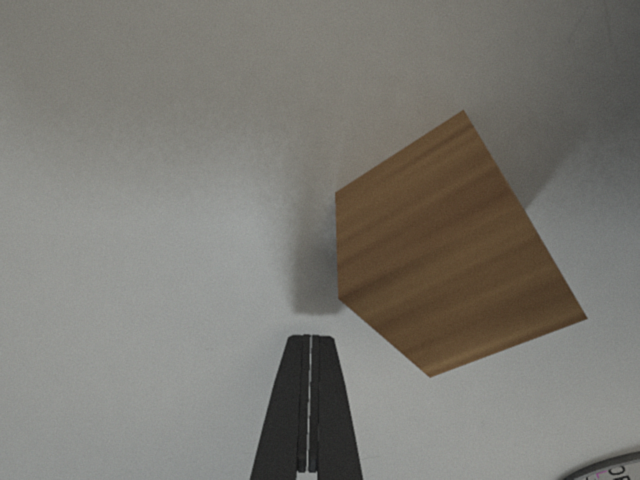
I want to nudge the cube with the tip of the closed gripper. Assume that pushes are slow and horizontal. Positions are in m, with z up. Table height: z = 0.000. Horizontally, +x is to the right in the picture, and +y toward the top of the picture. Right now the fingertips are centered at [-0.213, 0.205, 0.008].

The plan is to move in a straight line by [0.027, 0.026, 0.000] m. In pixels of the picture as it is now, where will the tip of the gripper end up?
[443, 268]

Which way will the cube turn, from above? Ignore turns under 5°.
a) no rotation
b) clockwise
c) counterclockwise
c

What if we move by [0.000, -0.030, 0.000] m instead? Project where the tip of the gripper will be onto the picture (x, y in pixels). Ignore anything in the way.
[312, 404]
